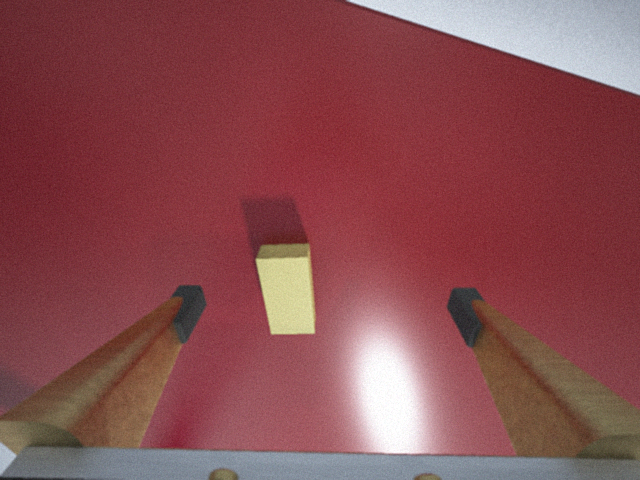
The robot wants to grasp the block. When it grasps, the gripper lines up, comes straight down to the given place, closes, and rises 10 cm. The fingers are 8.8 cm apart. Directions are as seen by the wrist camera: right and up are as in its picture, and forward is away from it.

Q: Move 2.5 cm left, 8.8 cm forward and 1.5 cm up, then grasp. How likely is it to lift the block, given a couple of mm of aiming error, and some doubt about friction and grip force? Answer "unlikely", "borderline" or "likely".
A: borderline

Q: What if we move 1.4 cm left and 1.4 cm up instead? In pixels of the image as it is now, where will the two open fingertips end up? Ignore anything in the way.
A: (166, 256) and (409, 258)

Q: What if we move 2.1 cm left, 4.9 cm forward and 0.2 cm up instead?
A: (204, 273) and (365, 275)
